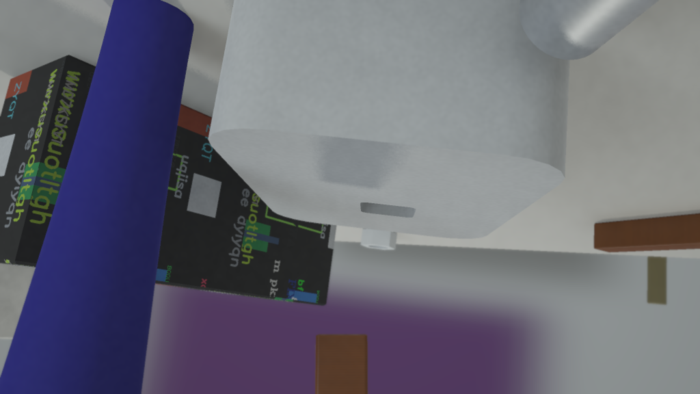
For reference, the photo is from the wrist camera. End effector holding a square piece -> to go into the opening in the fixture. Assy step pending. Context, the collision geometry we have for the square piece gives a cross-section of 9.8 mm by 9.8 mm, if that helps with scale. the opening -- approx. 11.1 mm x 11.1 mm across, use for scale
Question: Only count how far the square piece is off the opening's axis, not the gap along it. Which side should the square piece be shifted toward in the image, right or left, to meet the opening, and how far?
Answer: Right, 6.1 mm
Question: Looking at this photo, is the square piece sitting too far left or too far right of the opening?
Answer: It's sitting too far left.
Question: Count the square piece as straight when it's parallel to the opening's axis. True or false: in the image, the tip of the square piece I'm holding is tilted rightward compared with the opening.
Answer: False
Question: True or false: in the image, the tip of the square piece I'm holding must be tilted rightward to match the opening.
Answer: True
